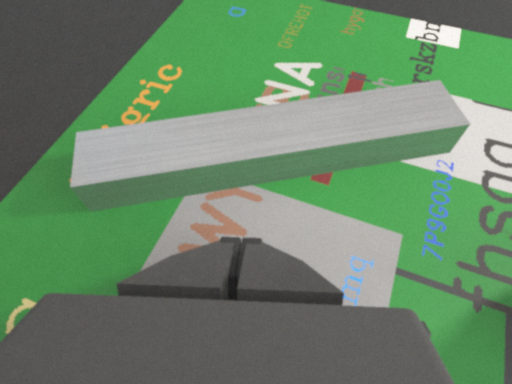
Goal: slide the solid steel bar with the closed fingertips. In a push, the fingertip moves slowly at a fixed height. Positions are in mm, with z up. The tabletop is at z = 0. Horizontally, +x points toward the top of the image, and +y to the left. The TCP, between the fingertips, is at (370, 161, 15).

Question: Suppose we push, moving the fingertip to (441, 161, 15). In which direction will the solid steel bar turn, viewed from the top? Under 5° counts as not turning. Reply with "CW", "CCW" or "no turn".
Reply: CW

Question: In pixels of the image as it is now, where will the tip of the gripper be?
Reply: (244, 129)
